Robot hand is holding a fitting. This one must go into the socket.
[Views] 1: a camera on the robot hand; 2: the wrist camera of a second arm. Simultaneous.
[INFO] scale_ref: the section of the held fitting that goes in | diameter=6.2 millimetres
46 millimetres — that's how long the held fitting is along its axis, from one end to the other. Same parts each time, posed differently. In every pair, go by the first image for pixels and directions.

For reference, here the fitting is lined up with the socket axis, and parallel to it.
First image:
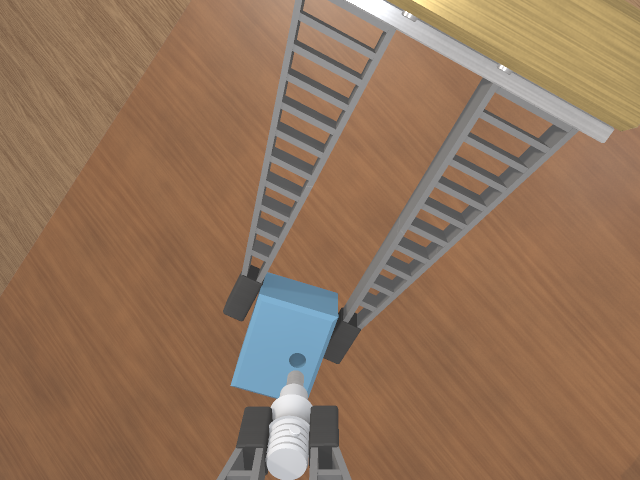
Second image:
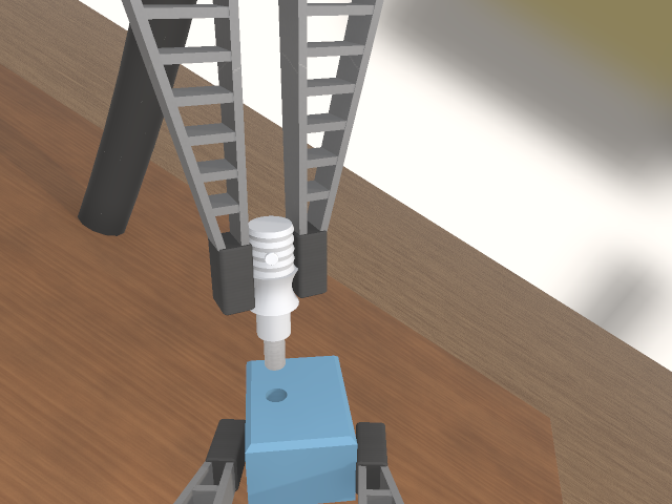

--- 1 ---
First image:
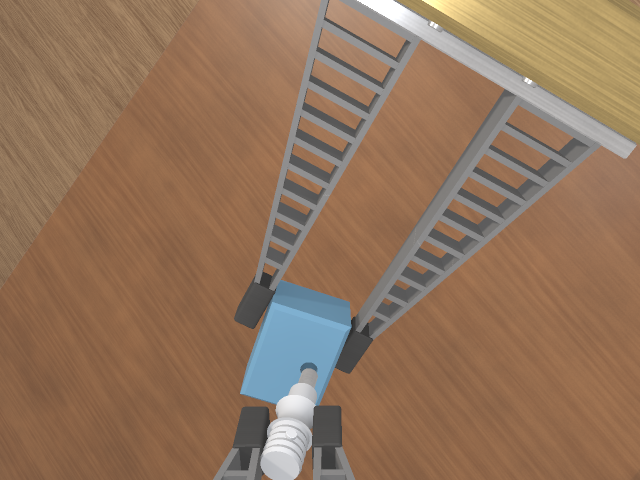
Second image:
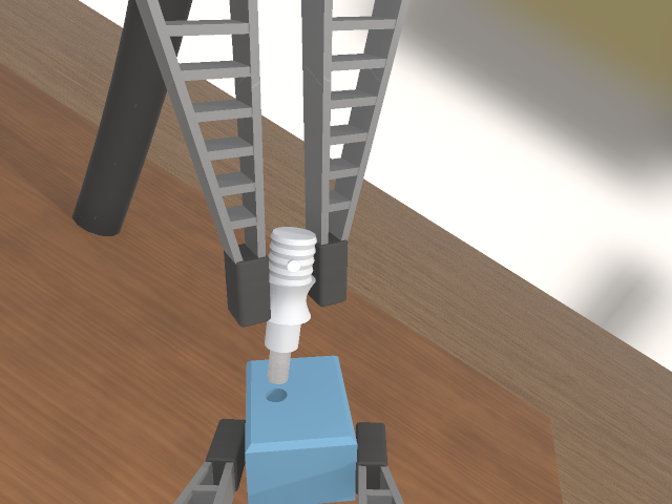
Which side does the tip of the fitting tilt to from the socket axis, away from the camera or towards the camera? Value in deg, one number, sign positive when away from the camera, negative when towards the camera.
-4
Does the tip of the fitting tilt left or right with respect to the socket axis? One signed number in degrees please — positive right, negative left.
+9
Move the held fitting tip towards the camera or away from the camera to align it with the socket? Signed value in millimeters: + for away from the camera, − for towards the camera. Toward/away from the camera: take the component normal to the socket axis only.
+3.4
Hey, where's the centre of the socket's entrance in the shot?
(308, 369)
